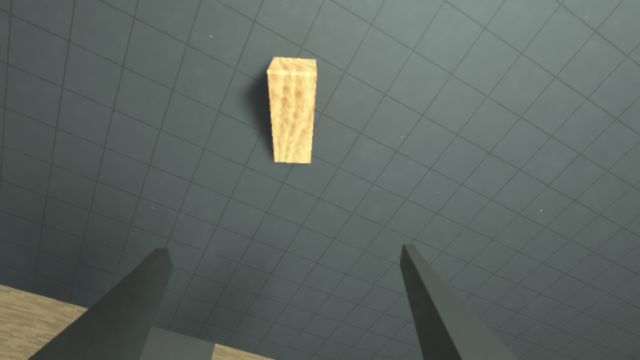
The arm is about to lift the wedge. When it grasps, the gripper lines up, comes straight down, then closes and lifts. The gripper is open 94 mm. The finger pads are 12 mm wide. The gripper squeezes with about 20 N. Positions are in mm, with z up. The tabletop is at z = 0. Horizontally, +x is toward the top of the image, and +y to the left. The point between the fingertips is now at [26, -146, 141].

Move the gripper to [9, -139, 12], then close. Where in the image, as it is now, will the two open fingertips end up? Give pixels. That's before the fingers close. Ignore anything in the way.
[227, 155] and [348, 154]

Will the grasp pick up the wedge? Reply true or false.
false
